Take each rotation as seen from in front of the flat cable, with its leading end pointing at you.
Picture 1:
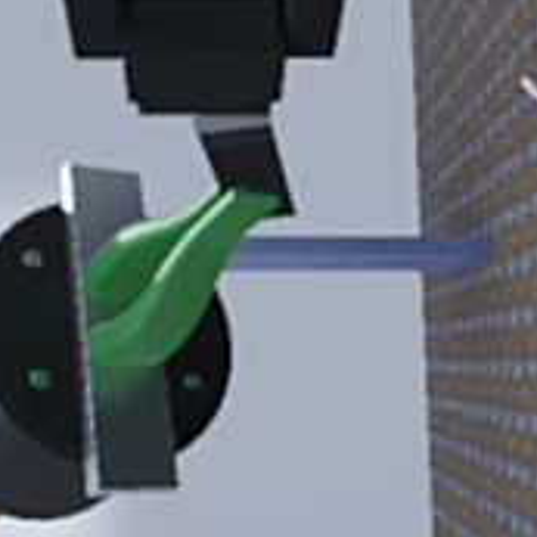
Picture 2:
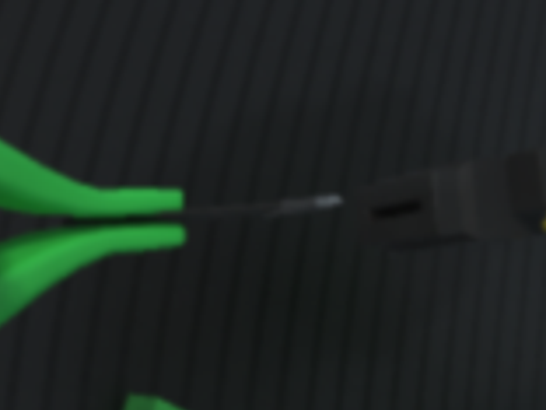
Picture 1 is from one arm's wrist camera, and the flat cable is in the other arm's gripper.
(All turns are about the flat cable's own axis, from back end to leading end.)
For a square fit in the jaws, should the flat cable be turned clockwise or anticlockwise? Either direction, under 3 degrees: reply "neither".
anticlockwise
